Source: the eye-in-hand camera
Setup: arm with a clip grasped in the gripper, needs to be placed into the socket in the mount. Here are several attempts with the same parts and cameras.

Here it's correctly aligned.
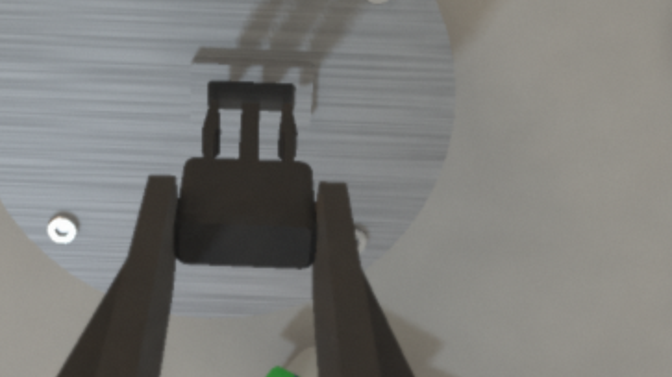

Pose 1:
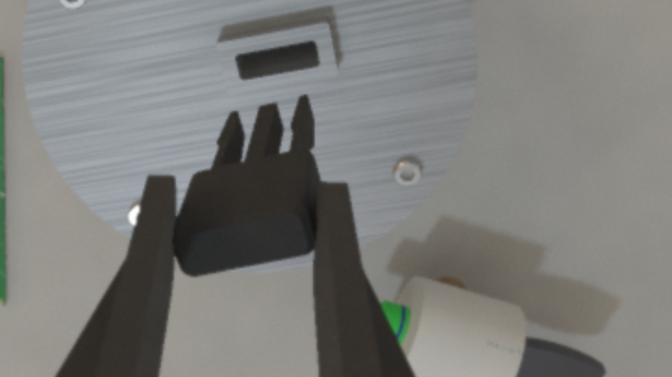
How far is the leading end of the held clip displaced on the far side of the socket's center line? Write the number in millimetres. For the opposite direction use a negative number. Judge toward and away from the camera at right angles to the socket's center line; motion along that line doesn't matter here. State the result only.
0.0

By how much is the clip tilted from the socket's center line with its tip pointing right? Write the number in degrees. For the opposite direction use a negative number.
+3.0
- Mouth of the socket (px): [277, 60]

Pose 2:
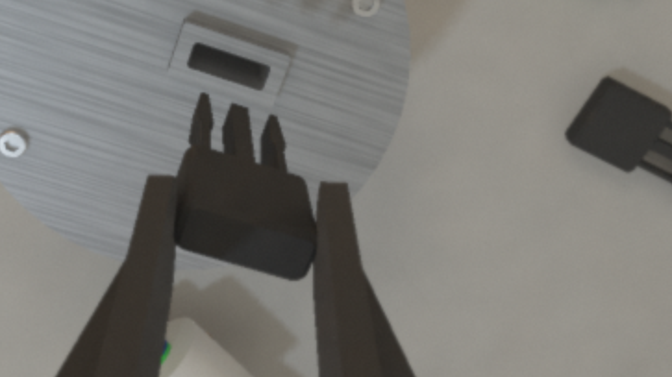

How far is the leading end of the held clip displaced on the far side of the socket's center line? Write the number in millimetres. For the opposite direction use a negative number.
0.0

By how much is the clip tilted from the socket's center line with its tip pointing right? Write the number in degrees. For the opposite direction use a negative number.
0.0
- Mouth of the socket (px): [228, 66]

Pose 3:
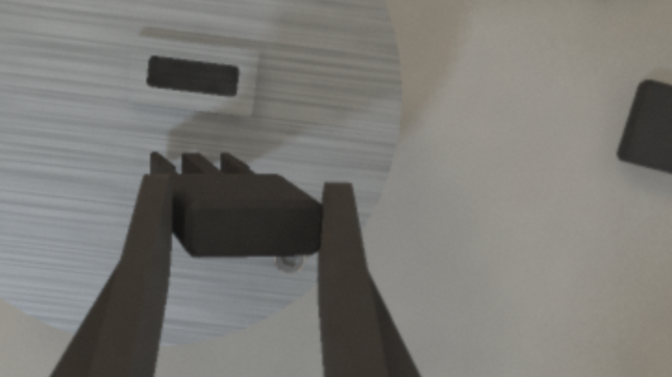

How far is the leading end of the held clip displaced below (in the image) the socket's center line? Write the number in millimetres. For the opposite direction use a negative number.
+16.6

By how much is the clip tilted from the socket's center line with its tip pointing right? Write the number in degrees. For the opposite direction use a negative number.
-12.9
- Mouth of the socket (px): [193, 76]

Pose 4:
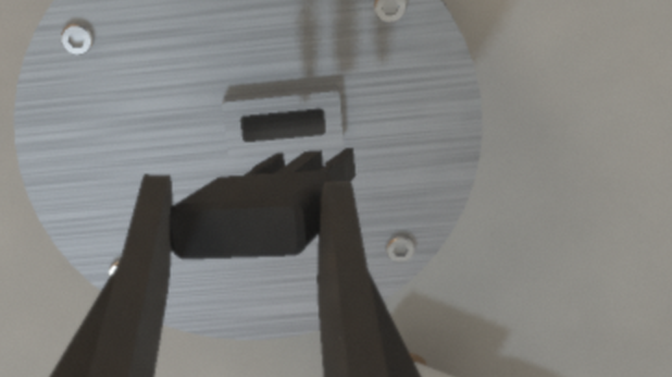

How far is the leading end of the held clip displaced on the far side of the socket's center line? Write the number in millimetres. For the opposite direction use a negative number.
+0.9

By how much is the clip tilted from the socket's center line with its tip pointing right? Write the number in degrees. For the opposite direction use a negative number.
+15.2
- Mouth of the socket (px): [283, 125]

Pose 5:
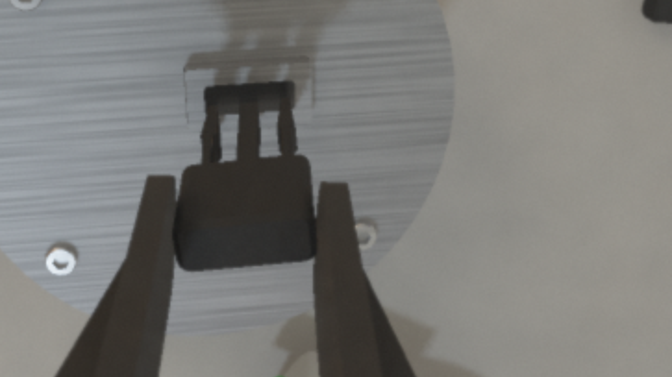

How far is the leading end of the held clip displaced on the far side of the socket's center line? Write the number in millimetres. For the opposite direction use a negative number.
+2.3

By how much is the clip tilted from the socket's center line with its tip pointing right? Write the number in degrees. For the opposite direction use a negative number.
+7.8
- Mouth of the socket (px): [249, 98]

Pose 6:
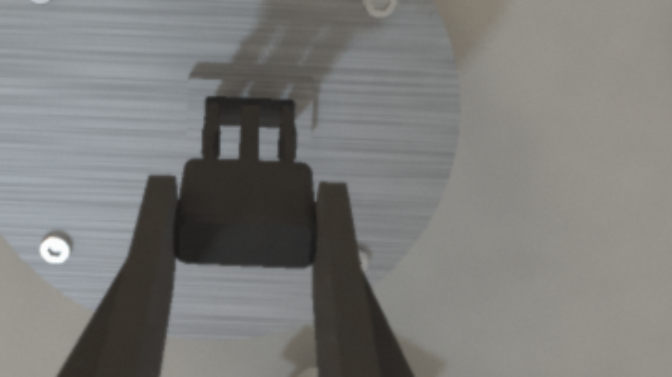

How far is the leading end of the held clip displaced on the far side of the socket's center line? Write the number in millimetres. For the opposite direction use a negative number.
+0.1

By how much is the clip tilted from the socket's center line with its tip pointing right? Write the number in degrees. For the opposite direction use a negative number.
0.0
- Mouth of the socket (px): [249, 112]

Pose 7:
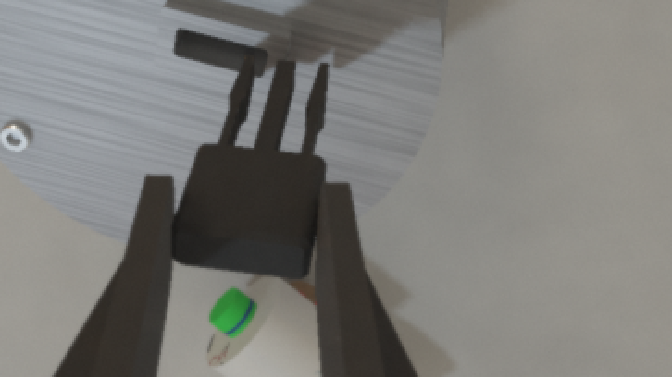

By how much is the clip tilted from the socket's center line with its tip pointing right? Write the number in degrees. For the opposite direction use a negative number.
-1.9
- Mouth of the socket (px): [220, 52]
